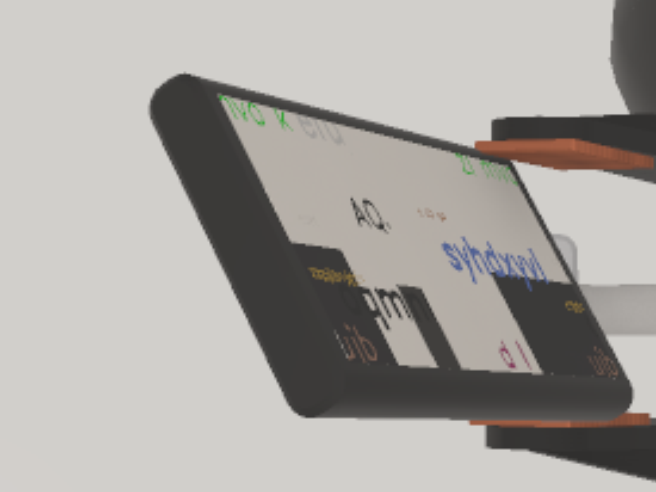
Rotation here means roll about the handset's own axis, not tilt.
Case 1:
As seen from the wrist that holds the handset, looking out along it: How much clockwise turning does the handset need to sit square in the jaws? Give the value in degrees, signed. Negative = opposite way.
-31
